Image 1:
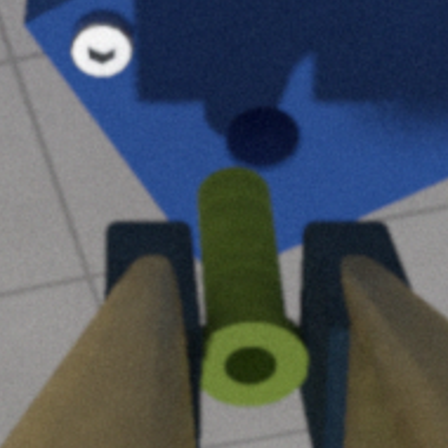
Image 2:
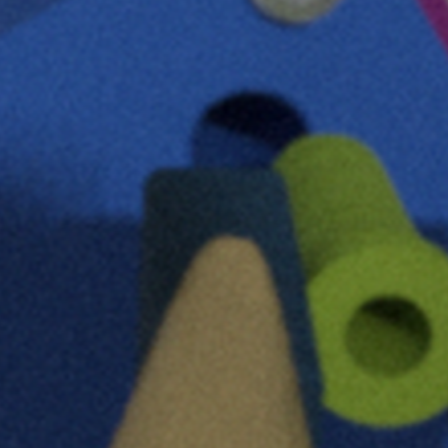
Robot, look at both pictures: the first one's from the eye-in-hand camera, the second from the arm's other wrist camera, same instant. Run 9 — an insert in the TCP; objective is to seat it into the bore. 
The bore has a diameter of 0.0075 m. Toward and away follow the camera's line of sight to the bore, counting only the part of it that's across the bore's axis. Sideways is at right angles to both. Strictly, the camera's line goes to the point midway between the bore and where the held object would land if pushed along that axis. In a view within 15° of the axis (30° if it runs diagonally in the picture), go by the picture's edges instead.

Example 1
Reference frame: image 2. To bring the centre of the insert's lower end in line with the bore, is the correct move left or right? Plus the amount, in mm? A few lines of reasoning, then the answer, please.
Tip at (327, 191), bore at (251, 151)
Gap along the axis ≈ 8.7 mm
Pushed straight in, it lands at (309, 146)
Its miss has a component of 56.0 px right
Scale that way ≈ 16.24 px/mm
Offset = 56.0 / 16.24 = 3.4 mm
So: Left, 3.4 mm
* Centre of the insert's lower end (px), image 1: (233, 196)
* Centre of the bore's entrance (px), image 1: (263, 139)
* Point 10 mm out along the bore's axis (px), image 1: (272, 201)
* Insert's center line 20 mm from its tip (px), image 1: (248, 343)
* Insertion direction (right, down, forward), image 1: [0.00, -0.52, 0.85]
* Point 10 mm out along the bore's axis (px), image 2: (268, 203)
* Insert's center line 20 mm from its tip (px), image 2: (380, 316)
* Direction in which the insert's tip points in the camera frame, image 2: [0.05, -0.20, 0.98]
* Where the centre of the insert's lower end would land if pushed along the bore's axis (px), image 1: (227, 142)
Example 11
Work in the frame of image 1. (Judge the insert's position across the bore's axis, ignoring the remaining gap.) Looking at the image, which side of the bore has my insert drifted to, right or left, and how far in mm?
Left, 3.6 mm
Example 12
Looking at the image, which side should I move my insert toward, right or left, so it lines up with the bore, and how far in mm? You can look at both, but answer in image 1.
Right, 3.6 mm
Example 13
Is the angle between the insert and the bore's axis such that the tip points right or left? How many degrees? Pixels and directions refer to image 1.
0°
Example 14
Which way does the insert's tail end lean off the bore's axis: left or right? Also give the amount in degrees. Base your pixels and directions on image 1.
0°
